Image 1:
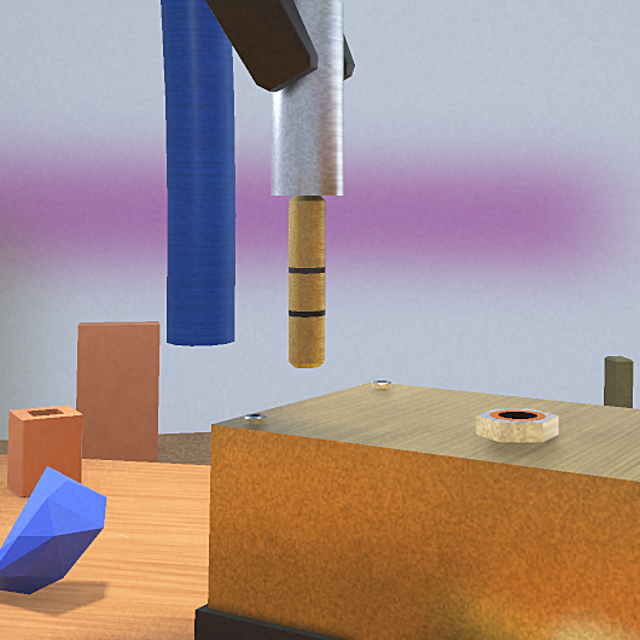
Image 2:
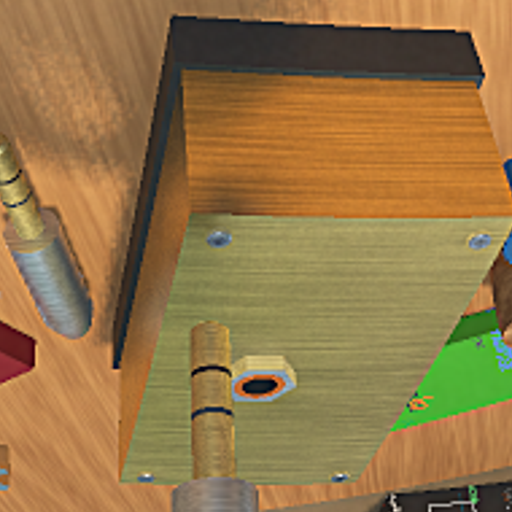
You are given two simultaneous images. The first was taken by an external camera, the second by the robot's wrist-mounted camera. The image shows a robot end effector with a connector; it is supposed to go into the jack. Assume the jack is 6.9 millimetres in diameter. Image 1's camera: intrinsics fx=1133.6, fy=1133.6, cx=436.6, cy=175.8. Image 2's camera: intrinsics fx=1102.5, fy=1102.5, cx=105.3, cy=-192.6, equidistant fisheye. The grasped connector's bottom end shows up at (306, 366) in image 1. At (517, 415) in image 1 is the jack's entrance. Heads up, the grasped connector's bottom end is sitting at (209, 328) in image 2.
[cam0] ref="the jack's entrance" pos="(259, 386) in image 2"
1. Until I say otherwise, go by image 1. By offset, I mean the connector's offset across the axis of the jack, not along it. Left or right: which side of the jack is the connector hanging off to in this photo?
left
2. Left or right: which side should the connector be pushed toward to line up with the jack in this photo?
right
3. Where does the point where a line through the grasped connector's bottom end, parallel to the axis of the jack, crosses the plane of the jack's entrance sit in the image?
(306, 410)
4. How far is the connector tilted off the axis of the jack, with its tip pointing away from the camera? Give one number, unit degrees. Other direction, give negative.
1
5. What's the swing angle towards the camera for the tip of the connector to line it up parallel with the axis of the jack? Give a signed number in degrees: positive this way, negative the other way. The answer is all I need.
1
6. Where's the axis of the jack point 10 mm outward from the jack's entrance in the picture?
(518, 357)
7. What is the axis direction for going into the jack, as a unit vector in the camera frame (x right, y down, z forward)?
[-0.02, 1.00, -0.02]
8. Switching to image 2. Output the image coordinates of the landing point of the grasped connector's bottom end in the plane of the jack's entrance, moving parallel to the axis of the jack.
(206, 289)
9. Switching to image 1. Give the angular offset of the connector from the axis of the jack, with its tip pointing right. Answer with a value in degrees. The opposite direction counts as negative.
1
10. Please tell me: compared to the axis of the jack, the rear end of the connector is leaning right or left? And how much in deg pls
1 degree left
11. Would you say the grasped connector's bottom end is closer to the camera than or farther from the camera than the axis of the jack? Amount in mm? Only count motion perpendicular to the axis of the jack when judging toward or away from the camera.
2 mm farther
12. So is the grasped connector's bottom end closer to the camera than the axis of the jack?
no
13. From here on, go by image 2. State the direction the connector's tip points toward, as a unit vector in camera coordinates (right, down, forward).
[0.03, -0.51, 0.86]
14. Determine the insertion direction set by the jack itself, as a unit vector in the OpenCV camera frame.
[0.01, -0.52, 0.86]
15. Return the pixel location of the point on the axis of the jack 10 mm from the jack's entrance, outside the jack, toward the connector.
(263, 431)
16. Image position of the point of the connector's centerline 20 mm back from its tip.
(212, 435)
